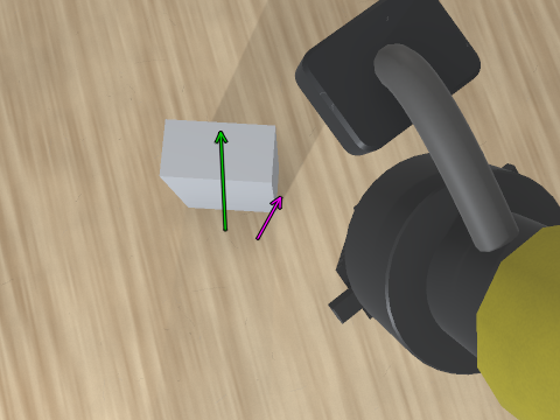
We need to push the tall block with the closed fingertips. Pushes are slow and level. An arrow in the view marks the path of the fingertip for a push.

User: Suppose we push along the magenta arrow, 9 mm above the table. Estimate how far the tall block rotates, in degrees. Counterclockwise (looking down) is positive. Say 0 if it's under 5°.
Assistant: 19
